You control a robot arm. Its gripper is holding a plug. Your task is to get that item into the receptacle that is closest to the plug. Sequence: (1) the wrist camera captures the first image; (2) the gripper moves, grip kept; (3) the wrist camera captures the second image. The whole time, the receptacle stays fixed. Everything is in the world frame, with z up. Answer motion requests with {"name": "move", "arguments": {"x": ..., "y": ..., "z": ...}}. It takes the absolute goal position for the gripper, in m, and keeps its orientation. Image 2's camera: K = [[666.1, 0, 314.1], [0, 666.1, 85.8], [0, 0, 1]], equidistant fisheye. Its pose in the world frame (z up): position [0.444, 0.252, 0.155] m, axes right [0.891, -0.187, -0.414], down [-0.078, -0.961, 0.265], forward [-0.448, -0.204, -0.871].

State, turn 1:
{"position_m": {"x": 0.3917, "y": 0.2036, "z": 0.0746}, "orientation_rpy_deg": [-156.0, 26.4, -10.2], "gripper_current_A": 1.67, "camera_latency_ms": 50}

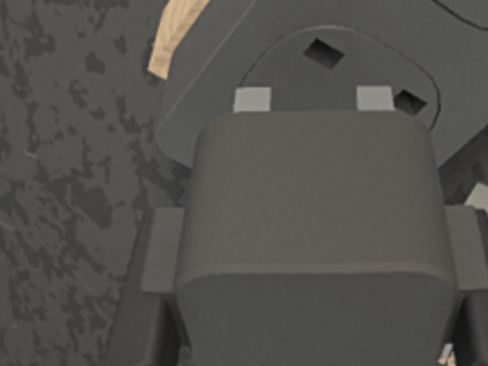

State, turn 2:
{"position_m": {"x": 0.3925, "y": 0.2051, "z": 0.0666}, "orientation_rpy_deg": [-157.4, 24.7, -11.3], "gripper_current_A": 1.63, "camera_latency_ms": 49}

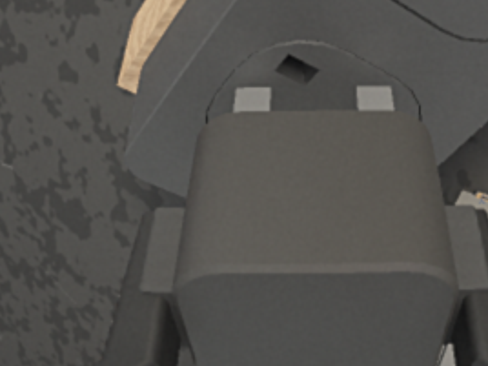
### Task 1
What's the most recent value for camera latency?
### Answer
49 ms
